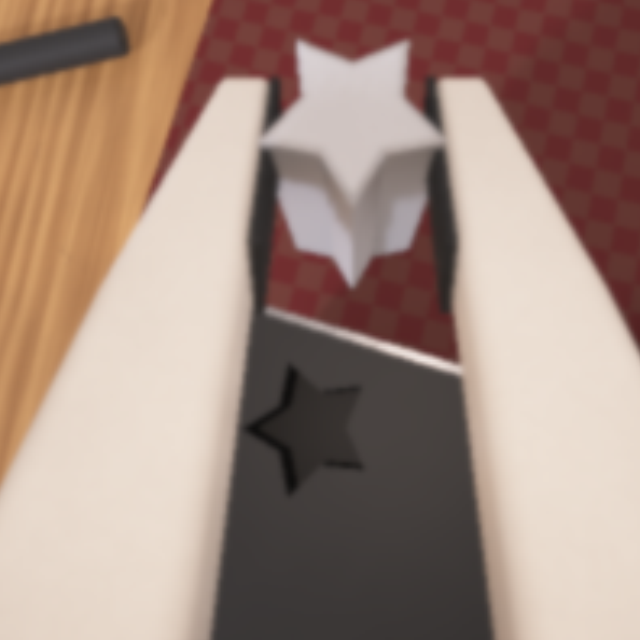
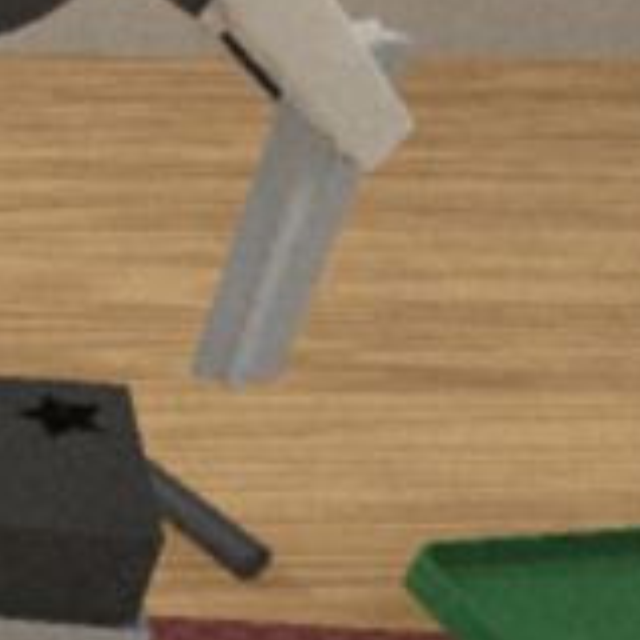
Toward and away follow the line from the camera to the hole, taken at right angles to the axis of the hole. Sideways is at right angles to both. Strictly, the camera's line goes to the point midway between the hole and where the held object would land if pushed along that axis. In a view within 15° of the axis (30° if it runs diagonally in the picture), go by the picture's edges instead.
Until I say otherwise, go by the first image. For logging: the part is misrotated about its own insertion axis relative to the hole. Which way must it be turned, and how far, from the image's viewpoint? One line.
clockwise 17 degrees

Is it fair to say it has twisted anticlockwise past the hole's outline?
Yes

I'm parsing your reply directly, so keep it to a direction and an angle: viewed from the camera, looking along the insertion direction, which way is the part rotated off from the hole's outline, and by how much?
counterclockwise 17°

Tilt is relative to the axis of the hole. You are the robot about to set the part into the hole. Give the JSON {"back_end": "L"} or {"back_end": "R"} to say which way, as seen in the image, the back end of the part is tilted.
{"back_end": "R"}

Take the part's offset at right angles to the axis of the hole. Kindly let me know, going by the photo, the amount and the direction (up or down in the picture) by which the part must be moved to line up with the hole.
Down, 32.1 mm

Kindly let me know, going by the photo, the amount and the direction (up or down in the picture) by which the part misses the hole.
Up, 32.1 mm

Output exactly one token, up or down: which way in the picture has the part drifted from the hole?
up

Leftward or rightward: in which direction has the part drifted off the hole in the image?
Rightward

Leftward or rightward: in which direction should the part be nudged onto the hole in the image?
Leftward

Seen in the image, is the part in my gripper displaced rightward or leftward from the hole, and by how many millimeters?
Rightward, 8.4 mm
